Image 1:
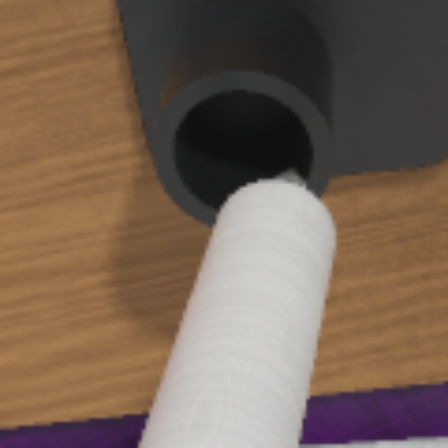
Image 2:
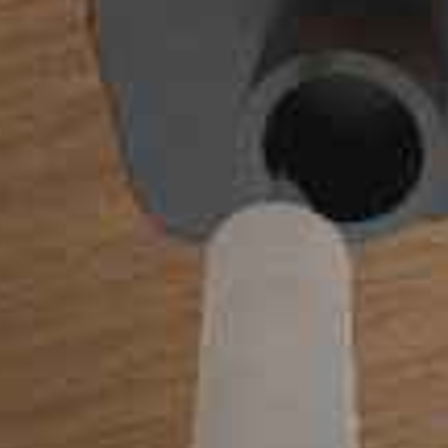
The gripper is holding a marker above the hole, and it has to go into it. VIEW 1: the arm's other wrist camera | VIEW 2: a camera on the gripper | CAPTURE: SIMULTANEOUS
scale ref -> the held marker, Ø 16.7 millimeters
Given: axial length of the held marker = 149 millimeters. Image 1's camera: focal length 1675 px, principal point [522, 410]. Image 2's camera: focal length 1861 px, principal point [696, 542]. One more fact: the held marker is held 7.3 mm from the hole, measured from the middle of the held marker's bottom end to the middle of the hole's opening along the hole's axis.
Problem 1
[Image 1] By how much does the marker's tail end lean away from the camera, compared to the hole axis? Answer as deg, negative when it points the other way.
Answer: -3.8

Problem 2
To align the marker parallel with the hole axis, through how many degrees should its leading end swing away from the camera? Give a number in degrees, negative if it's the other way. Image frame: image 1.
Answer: -3.8

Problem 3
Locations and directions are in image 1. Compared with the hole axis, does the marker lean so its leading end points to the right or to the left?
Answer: Right

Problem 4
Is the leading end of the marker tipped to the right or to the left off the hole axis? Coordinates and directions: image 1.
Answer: Right

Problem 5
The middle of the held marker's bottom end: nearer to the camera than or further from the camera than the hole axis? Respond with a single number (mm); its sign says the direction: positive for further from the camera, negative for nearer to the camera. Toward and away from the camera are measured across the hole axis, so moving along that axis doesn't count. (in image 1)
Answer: -1.2

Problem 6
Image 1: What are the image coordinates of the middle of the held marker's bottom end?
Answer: [292, 173]

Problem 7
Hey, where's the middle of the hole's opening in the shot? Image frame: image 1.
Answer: [243, 154]

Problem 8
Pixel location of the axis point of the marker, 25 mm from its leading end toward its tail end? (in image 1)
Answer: [274, 242]

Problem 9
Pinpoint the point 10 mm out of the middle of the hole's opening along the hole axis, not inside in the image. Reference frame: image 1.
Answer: [240, 184]

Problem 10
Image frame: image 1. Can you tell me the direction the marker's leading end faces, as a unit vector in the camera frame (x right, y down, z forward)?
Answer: [-0.02, -0.50, 0.86]

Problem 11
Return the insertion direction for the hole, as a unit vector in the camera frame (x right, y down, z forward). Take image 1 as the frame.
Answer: [-0.09, -0.57, 0.82]

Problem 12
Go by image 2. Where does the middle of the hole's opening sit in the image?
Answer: [343, 150]

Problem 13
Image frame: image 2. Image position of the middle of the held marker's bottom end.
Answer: [280, 174]

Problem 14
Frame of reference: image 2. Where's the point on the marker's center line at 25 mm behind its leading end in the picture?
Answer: [279, 272]

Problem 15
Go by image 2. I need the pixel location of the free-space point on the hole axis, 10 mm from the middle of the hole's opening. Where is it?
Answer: [338, 180]

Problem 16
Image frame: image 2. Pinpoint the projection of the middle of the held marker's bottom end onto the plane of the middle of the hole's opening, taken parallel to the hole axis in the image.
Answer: [285, 152]

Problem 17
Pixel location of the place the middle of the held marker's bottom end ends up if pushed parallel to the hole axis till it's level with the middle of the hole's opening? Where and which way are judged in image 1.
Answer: [293, 152]

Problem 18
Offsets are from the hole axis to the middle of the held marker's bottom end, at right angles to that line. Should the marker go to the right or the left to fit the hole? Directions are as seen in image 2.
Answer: It should go to the right.

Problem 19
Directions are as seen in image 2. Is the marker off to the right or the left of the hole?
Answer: It's off to the left.
